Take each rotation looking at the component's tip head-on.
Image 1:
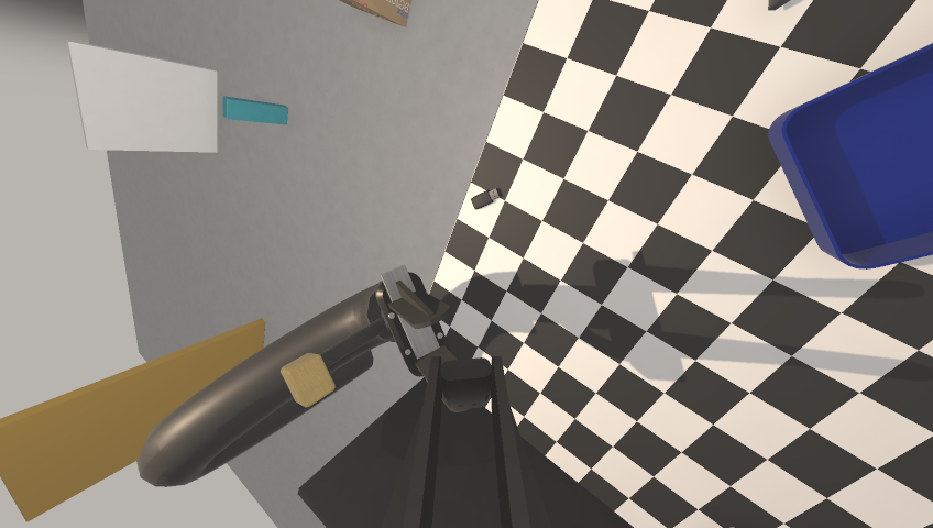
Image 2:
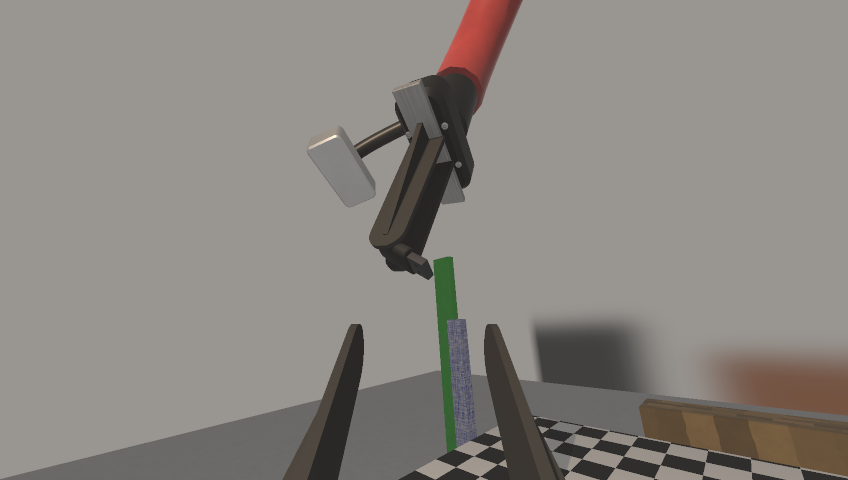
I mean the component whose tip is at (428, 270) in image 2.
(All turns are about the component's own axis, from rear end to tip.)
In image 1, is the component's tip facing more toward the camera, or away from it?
Away
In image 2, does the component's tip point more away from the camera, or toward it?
Toward
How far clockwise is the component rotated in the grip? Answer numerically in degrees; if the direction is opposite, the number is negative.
5.3
